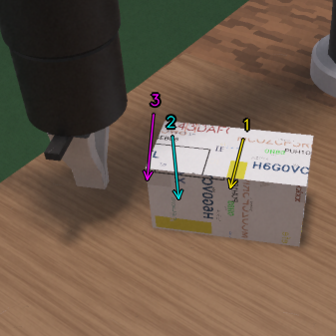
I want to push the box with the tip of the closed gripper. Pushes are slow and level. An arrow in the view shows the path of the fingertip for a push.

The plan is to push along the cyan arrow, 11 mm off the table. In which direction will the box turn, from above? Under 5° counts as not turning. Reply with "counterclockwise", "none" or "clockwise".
counterclockwise
